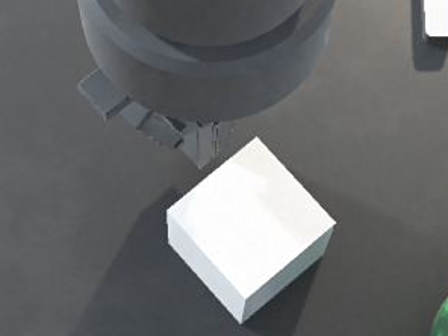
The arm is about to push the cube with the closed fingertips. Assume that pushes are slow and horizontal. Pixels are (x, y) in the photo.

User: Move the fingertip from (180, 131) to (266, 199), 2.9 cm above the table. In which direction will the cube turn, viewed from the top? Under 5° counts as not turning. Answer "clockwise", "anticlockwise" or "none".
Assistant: clockwise

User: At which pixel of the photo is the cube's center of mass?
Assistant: (248, 233)
